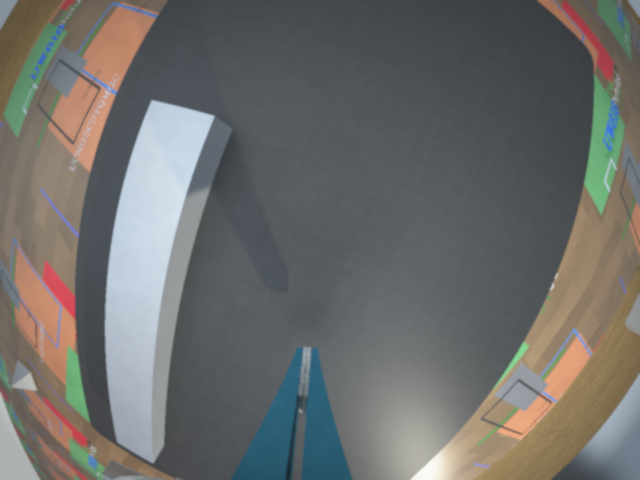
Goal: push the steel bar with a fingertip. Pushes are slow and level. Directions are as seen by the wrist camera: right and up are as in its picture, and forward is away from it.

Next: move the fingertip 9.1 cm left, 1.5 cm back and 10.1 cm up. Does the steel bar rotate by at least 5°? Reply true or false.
true

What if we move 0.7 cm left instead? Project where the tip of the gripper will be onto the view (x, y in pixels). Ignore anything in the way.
(291, 355)

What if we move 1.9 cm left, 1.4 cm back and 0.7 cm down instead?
(257, 384)
